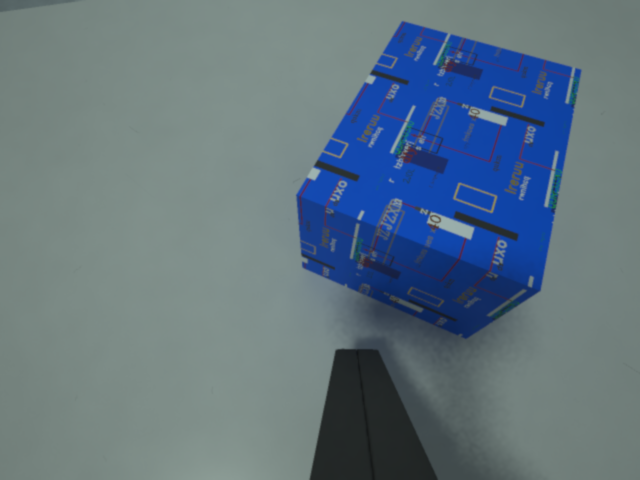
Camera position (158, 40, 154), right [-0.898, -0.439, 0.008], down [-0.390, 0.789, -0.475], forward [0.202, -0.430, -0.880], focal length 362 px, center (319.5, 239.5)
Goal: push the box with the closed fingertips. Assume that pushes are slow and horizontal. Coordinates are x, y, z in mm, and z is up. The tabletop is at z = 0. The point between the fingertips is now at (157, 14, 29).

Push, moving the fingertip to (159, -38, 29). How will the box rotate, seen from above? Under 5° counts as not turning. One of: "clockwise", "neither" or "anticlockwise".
neither

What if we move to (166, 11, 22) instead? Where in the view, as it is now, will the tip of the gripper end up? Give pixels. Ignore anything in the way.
(334, 343)

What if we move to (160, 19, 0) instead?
(336, 381)
